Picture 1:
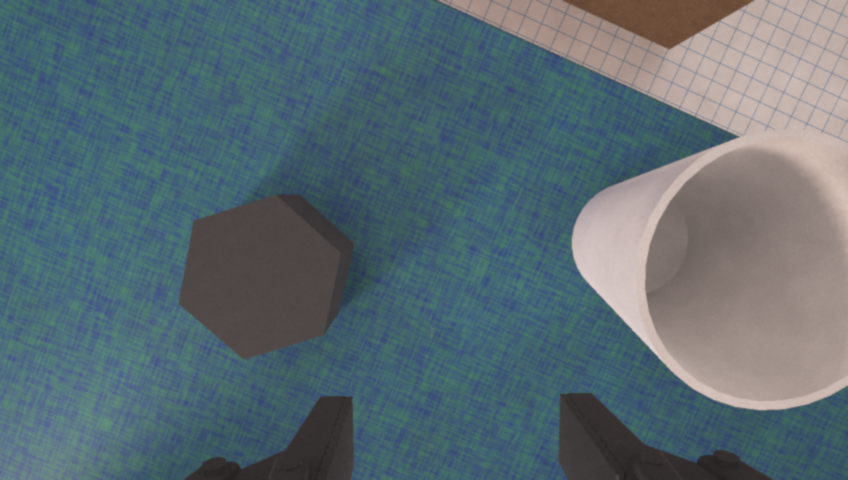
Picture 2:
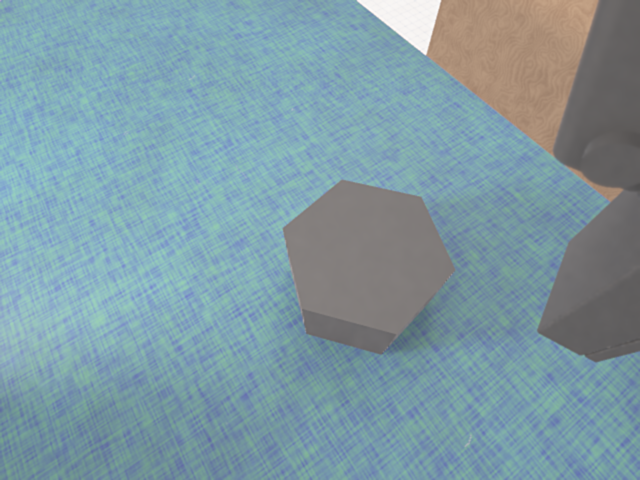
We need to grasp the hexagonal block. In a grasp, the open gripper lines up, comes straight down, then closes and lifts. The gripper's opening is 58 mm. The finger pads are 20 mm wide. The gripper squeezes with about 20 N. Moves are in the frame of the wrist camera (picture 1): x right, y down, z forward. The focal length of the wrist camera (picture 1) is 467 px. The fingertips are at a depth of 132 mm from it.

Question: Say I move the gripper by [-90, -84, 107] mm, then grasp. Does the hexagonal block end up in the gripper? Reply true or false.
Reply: false

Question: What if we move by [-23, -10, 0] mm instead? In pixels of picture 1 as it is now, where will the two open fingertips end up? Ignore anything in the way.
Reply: [272, 395] and [478, 392]

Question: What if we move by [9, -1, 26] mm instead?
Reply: [391, 397] and [562, 394]
